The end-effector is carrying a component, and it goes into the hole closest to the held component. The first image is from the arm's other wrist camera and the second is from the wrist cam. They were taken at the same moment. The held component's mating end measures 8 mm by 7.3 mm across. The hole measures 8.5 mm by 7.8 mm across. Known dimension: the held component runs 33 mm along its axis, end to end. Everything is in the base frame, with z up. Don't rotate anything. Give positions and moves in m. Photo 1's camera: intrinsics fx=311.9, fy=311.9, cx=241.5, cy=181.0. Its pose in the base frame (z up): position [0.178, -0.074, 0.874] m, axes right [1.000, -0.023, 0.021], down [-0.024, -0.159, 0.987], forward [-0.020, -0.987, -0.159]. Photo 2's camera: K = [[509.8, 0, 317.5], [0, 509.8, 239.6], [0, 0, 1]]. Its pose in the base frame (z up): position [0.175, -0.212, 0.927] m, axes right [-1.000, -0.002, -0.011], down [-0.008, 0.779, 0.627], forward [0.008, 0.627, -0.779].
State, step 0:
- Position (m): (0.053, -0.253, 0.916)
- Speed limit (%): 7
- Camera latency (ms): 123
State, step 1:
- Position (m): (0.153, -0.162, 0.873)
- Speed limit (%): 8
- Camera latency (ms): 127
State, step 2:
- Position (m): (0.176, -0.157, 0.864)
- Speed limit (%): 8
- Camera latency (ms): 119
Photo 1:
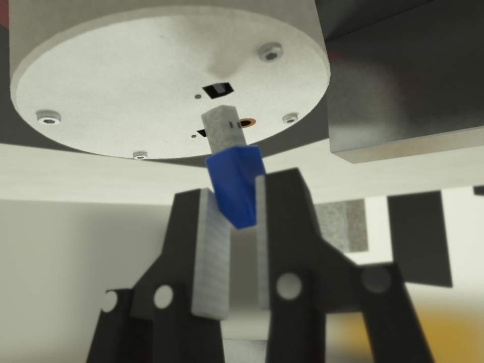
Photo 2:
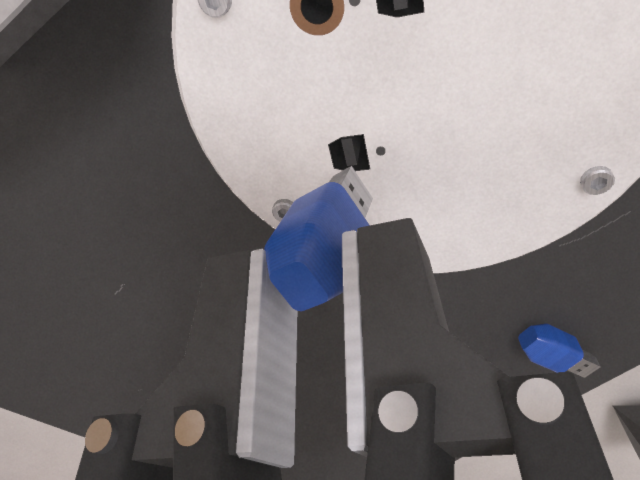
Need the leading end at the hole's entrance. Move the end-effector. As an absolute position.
(0.176, -0.161, 0.856)
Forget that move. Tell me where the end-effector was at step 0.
(0.053, -0.253, 0.916)
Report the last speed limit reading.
8%
